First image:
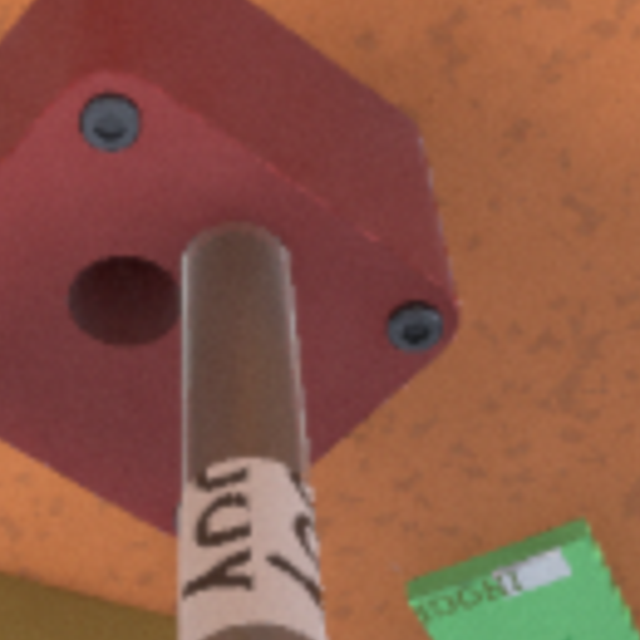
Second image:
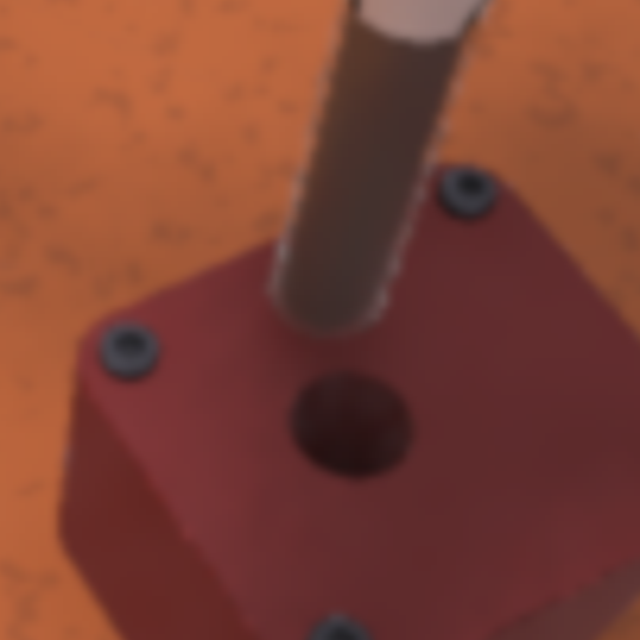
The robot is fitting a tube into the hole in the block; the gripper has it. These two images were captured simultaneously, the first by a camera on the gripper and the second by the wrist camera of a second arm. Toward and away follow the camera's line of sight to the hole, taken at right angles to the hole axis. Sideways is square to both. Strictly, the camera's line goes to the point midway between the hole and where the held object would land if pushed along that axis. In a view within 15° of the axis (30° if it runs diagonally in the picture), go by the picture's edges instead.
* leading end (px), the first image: (235,262)
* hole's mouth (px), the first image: (125,302)
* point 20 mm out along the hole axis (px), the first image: (117,429)
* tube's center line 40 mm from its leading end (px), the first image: (248,532)
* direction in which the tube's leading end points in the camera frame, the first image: [-0.01, -0.47, 0.88]
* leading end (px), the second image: (324,299)
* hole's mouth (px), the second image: (351,424)
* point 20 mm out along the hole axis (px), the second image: (409,295)
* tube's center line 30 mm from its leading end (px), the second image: (396,59)
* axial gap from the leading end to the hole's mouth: 2.1 mm
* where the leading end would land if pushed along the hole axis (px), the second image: (320,311)
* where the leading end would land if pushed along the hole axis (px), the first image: (234,250)

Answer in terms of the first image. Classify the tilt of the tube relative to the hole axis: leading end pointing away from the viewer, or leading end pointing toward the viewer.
away

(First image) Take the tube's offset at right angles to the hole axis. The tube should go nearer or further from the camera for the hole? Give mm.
Further, 6.9 mm.

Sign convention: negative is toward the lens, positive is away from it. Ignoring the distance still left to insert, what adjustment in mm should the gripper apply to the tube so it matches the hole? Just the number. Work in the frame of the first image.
6.9
